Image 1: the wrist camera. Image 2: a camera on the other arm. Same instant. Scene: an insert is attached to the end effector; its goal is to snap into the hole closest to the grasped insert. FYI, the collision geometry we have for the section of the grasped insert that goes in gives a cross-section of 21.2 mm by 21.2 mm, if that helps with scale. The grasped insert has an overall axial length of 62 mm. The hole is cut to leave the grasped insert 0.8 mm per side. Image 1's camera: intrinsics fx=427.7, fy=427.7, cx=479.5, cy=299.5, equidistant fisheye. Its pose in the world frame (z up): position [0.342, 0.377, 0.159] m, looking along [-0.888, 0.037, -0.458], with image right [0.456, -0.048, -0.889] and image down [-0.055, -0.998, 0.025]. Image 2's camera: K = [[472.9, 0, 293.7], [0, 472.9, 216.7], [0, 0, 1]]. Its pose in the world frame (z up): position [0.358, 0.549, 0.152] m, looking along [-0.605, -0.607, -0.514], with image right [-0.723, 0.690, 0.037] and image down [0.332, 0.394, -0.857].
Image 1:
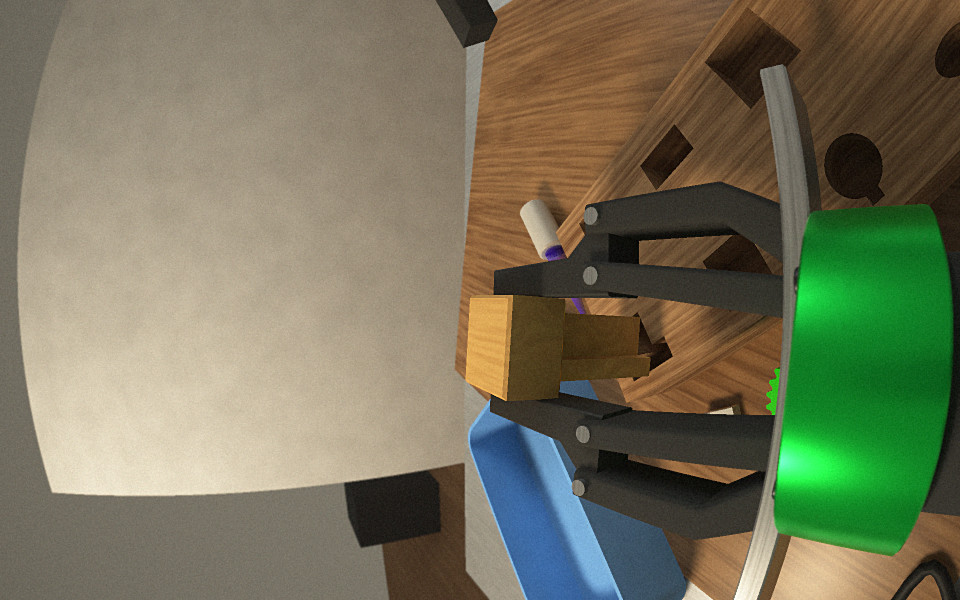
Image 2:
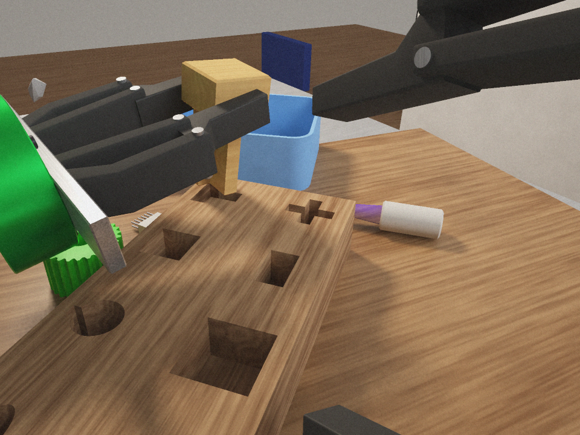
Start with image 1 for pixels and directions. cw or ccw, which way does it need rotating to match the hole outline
ccw
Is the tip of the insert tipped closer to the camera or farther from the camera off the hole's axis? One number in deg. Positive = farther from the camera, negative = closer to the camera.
-3
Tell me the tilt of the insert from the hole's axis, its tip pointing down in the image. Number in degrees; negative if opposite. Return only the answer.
5
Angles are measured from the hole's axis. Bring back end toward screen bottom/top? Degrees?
Toward screen bottom, 5°
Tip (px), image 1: (633, 344)
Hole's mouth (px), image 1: (641, 343)
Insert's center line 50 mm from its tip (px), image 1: (519, 343)
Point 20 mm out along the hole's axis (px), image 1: (605, 348)
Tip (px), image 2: (219, 186)
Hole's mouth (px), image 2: (219, 194)
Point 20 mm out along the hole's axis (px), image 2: (217, 159)
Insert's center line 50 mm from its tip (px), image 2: (225, 94)
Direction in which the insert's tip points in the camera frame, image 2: [-0.14, 0.84, 0.53]
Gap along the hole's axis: 4.7 mm
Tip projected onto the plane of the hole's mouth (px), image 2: (219, 193)
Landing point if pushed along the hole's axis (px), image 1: (641, 343)
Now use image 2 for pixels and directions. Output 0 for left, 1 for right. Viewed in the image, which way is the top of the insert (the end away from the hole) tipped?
1
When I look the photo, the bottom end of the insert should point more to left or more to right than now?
right
